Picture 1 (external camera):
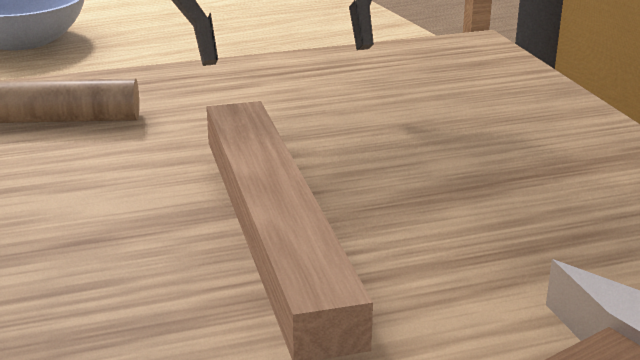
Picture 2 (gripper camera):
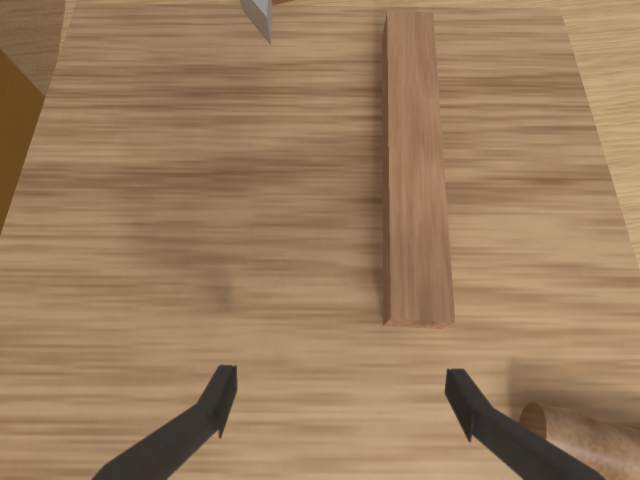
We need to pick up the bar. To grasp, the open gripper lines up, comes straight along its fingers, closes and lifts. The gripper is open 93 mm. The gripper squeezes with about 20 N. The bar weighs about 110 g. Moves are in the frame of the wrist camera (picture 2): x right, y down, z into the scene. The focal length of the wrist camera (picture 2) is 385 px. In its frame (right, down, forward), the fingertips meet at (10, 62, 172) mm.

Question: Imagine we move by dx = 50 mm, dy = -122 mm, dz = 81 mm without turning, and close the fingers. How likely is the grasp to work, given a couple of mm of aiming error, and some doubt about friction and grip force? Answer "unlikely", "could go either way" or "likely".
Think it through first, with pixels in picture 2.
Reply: Open fingertips: (339, 148) and (480, 150)
Their height above the table: 9 mm
Way in: clear.
The fingers overlap it by 23 mm from their tips.
Width at the pads: 33 mm
Once gripped, the pads press on it head-on.
Weight: about 110 g
Center of mass: (411, 151)
The pads can hold that.
Answer: likely

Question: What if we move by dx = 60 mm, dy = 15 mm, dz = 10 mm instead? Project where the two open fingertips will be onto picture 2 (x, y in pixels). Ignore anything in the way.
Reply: (368, 401) and (565, 404)

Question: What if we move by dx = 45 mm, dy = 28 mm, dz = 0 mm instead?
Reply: (337, 439) and (545, 443)

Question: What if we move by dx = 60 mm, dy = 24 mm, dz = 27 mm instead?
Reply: (364, 405) and (544, 408)

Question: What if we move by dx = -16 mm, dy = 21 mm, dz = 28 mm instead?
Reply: (217, 398) and (396, 401)

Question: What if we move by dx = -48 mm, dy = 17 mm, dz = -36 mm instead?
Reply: (80, 462) and (344, 466)

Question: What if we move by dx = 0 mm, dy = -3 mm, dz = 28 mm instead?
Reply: (248, 351) and (427, 354)

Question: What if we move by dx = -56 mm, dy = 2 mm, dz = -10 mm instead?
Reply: (100, 391) and (320, 394)
